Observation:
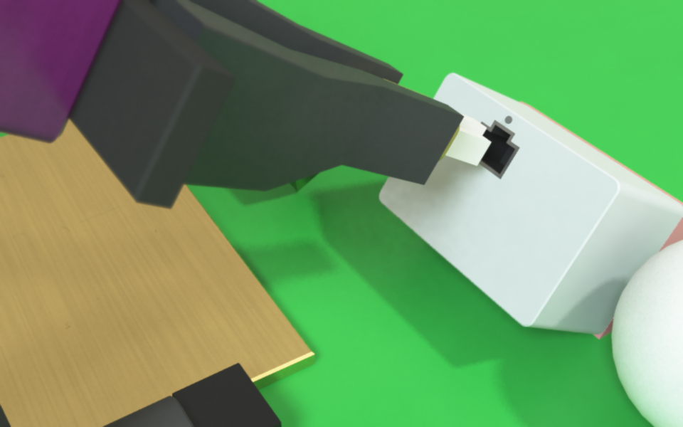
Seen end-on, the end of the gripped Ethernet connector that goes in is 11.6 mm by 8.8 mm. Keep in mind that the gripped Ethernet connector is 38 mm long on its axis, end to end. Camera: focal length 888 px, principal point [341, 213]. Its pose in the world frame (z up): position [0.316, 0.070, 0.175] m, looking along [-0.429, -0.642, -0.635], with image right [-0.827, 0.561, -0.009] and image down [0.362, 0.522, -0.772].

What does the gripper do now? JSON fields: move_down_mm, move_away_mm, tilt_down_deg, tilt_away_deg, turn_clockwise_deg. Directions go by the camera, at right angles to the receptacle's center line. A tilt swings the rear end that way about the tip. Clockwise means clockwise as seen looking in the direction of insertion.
{"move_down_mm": -0.2, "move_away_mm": -0.3, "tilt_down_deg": 0, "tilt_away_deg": 0, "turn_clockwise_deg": 0}
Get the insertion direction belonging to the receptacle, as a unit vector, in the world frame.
[-0.82, 0.00, -0.58]
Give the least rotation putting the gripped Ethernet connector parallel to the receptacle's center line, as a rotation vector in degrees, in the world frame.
[0, 0, 0]
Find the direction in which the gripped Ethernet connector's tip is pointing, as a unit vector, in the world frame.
[-0.82, 0.00, -0.58]
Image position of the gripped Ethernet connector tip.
[468, 142]
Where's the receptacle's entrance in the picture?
[491, 149]
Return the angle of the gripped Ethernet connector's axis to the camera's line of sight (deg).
37.5
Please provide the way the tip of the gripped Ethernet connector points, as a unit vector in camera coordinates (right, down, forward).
[0.68, 0.15, 0.72]
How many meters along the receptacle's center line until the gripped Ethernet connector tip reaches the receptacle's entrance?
0.009 m
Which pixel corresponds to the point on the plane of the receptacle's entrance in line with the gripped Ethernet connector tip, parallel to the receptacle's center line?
[489, 150]
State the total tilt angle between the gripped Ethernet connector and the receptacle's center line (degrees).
0.1
